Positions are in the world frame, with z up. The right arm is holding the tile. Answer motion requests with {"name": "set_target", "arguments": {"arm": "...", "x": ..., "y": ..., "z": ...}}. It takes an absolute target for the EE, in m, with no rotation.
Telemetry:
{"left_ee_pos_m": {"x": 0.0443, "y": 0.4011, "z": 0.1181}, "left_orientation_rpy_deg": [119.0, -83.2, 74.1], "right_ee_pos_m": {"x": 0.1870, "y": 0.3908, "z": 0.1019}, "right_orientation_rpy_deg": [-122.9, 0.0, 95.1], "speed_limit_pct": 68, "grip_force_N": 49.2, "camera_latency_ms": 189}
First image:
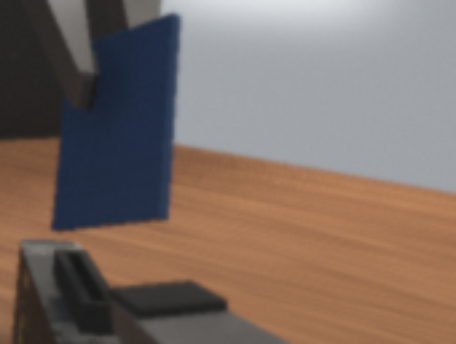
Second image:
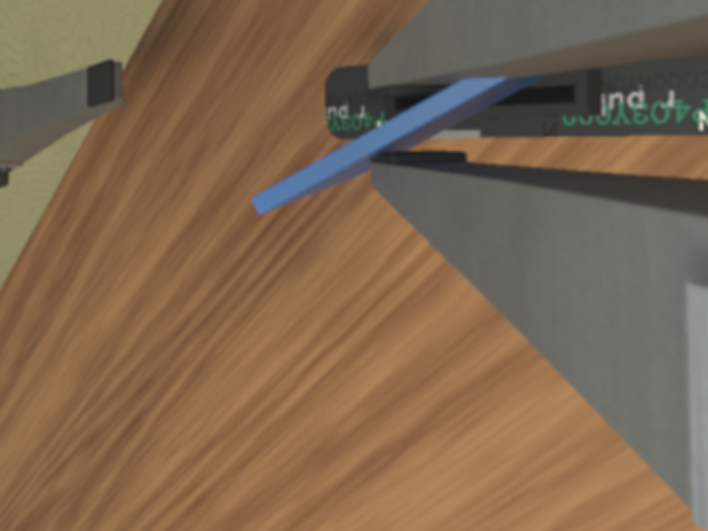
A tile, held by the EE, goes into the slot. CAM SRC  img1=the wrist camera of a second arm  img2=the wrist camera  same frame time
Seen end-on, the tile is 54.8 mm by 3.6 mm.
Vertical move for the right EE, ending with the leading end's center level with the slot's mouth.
{"name": "set_target", "arguments": {"arm": "right", "x": 0.1870, "y": 0.3908, "z": 0.0869}}
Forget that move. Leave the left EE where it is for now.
{"name": "set_target", "arguments": {"arm": "left", "x": 0.0443, "y": 0.4011, "z": 0.1181}}
